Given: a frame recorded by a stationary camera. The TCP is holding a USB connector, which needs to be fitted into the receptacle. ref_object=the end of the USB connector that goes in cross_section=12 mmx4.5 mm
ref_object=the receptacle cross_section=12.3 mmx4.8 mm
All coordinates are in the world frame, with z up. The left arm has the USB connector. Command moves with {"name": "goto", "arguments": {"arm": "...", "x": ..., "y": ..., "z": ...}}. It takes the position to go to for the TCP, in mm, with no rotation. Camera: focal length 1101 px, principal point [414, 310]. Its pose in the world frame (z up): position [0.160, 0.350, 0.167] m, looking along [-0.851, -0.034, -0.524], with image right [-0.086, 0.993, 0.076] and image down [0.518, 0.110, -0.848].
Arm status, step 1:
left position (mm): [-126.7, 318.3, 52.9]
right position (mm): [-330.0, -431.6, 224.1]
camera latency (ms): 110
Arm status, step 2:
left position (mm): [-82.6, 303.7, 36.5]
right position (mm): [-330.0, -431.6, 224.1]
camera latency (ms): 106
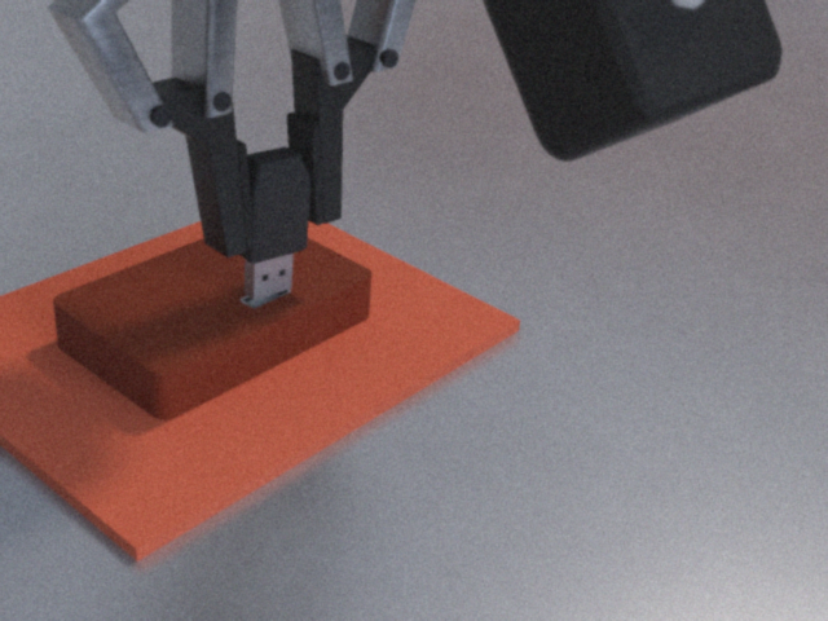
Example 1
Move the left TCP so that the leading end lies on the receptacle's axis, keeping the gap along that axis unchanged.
{"name": "goto", "arguments": {"arm": "left", "x": -83.0, "y": 303.1, "z": 36.5}}
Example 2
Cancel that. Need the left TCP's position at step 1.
[-126.7, 318.3, 52.9]
